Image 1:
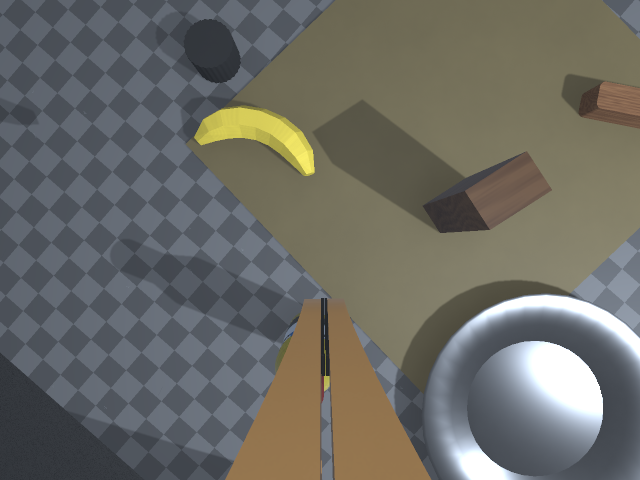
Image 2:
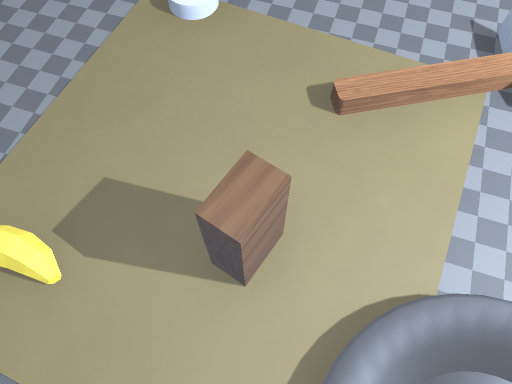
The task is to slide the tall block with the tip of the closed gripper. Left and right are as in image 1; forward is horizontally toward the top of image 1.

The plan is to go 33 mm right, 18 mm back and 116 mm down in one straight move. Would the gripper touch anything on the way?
No
